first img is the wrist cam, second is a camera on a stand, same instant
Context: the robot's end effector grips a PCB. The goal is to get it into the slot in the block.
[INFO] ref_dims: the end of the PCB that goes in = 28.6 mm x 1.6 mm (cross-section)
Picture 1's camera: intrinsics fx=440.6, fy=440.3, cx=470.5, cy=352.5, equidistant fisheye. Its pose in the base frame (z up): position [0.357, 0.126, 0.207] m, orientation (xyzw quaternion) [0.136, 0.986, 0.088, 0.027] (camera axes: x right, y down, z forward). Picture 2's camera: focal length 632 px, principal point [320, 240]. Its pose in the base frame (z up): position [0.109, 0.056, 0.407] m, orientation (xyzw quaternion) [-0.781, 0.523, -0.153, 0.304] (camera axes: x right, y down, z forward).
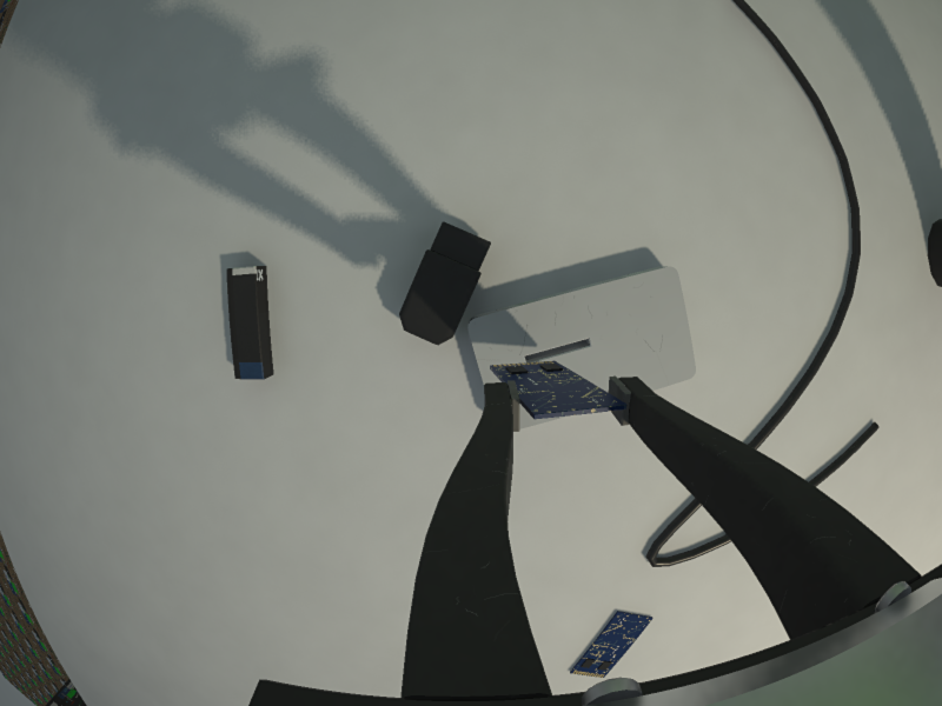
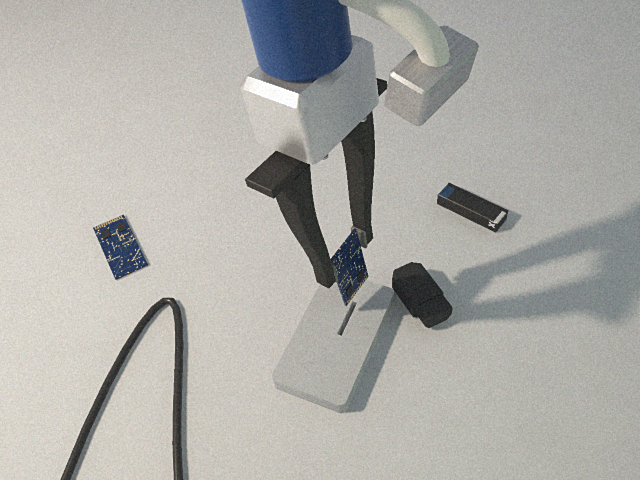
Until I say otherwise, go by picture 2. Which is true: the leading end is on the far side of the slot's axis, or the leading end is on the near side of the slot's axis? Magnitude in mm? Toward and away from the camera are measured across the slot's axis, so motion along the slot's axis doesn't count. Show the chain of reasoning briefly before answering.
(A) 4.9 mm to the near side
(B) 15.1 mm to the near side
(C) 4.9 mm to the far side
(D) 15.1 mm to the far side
Picture 2: leading end at [356, 290], slot at [347, 317]
Picture 1: leading end at [522, 364], slot at [557, 350]
Let g be the gap along the axis, d the offset away from picture 2's camera, and s the offset to the right in picture 2
s ≈ 8.2 mm
In picture 2 it looks 18.9 mm out along the axis: 0.54 g + 0.84 d - 0.01 s = 18.9
In picture 1 it looks -14.8 mm across the axis (right is positive): -1.0 d + 0.04 s = -14.8
Solving: g = 11.6 mm, d = 15.1 mm
Answer: D
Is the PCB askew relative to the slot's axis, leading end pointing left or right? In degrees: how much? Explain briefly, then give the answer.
Leading end at [356, 290]
50 mm back along its center line: [346, 257]
If it were straight, that would be at [354, 248]
The difference has a component of 8.3 px left
At about 1.49 px/mm, that's 8.3 / 1.49 = 5.6 mm
Its rear end leans asin(5.6 / 50) = 6° that way, so its leading end points right
Answer: right, 6°
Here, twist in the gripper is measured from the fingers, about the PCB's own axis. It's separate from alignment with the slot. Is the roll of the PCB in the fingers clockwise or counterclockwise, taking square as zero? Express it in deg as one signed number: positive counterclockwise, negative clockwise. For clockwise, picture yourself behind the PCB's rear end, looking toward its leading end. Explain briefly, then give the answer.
Across its leading end, its midline runs from [345, 305] to [367, 276]
Square in the fingers, that would run from [345, 305] to [367, 276]
So it's rolled about 0°
Answer: 0
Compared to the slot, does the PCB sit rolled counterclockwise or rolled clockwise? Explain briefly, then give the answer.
Across its leading end, its midline runs from [345, 305] to [367, 276]
Matched to the slot, that would run from [349, 307] to [363, 274]
So it's rolled about 14° clockwise
Answer: clockwise
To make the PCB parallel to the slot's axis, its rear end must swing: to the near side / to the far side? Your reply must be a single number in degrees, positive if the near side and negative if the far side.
-8
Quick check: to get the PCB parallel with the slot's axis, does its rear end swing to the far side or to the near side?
far side
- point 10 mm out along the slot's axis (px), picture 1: [561, 355]
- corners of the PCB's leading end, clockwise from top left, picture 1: [489, 365], [554, 360], [554, 364], [489, 368]
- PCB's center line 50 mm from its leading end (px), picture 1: [562, 396]
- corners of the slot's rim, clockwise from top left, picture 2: [353, 300], [357, 302], [341, 335], [337, 333]
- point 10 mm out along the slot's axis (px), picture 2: [346, 310]
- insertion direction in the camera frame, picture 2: [0.08, 0.64, 0.77]
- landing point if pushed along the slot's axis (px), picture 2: [357, 299]
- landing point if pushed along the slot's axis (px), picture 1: [520, 359]
